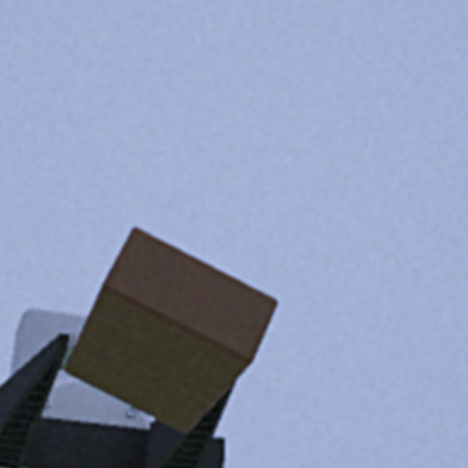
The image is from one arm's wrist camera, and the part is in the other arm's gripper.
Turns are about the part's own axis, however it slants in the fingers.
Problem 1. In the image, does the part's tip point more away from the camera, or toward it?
Toward

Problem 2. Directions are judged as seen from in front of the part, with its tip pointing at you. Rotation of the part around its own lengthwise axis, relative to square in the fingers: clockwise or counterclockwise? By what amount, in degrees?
21° clockwise

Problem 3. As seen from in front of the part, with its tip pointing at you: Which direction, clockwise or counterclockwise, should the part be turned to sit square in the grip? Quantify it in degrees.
21° counterclockwise
